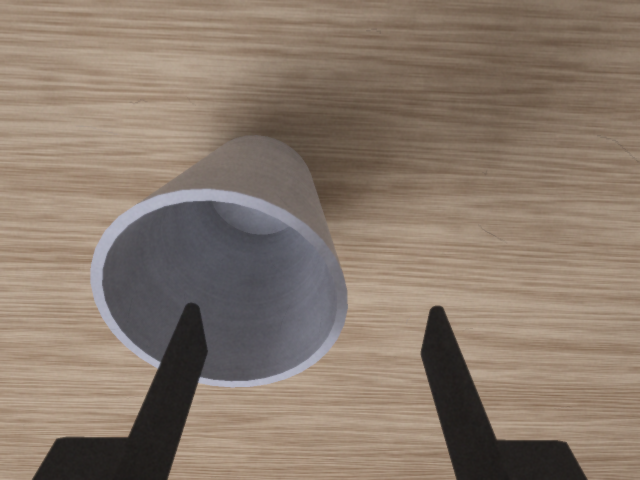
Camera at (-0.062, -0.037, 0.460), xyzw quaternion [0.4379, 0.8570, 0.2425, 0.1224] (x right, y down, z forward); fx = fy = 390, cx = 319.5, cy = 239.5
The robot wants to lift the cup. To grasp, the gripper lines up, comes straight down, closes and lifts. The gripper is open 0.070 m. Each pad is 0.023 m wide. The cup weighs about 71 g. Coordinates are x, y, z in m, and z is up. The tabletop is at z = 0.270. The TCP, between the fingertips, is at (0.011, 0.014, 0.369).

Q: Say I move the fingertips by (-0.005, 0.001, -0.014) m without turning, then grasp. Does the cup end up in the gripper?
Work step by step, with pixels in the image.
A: Open fingertips: (223, 292) and (425, 294)
Their height above the table: 0.085 m
Way in: clear.
The fingers overlap it by 0.007 m from their tips.
Width at the pads: 0.005 m
Once gripped, the pads press on it about 5° from head-on.
Weight: about 71 g
Center of mass: (245, 230), 0.039 m horizontally from the middle of where it's gripped
The pads can hold that.
Answer: Yes

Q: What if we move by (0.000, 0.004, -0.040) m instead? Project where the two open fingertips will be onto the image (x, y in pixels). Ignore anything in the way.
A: (238, 262) and (408, 264)

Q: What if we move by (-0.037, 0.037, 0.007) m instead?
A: (369, 323) and (606, 325)

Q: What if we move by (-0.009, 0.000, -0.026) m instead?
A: (234, 261) and (425, 263)

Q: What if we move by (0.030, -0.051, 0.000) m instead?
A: (13, 315) and (238, 317)
